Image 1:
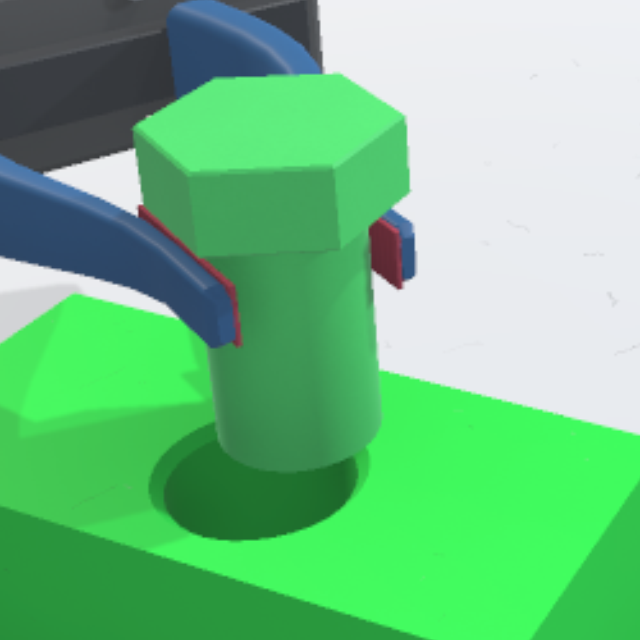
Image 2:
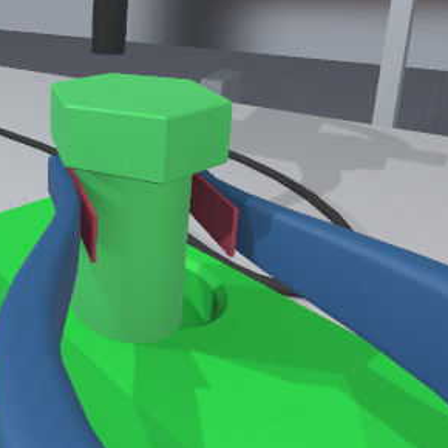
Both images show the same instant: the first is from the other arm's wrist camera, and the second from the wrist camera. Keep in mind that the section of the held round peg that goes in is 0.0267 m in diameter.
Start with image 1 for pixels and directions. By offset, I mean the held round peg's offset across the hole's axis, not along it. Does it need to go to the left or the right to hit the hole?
left
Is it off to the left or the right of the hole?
right
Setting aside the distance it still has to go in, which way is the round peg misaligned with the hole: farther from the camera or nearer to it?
Farther
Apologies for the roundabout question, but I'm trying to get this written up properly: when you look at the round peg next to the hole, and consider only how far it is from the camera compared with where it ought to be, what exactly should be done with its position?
Move it closer to the camera
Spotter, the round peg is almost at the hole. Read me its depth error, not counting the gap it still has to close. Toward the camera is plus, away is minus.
-12 mm
